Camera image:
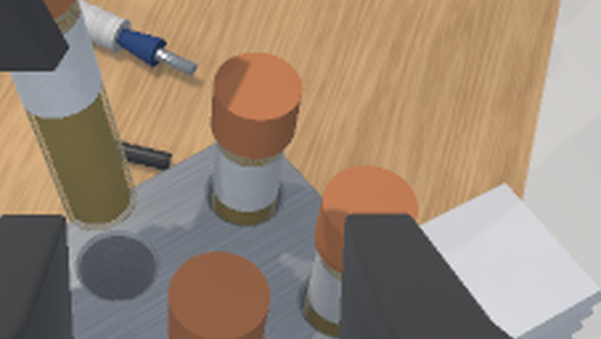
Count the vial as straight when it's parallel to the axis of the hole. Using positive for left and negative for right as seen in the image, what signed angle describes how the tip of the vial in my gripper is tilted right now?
-9.8°
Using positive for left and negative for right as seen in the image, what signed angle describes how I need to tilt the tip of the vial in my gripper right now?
9.8°
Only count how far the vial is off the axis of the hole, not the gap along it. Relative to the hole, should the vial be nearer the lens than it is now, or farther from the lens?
Nearer
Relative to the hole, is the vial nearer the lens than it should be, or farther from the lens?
Farther
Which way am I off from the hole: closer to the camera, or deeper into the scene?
Deeper into the scene.
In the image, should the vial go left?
No
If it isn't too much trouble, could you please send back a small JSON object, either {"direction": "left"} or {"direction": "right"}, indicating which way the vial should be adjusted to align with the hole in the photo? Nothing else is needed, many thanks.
{"direction": "right"}
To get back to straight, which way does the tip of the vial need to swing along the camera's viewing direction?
Away from the camera
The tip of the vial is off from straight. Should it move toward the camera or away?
away
